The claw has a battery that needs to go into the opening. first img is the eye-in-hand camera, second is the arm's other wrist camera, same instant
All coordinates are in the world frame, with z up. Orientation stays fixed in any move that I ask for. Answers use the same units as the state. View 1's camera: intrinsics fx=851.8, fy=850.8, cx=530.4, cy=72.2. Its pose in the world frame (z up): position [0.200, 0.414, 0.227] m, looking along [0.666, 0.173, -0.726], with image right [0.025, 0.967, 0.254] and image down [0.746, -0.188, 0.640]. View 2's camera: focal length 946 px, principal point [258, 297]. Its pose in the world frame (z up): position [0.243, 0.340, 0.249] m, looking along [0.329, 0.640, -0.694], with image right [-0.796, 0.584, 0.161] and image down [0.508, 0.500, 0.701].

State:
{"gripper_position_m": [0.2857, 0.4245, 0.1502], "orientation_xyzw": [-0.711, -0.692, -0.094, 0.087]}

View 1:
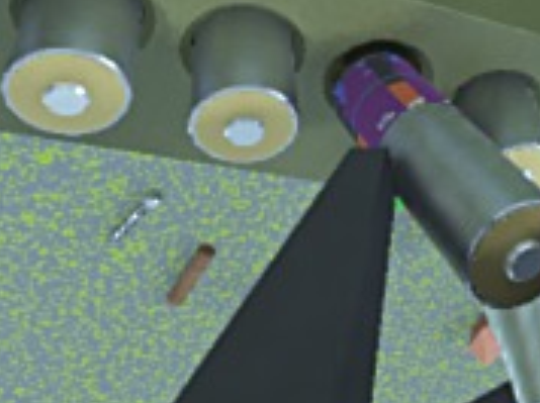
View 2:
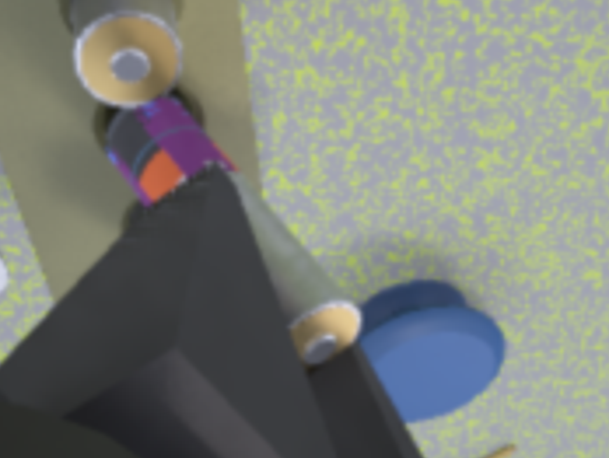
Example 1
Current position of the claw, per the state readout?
[0.2857, 0.4245, 0.1502]

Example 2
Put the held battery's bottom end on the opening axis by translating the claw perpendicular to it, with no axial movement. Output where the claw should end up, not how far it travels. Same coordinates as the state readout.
[0.2855, 0.4253, 0.1502]
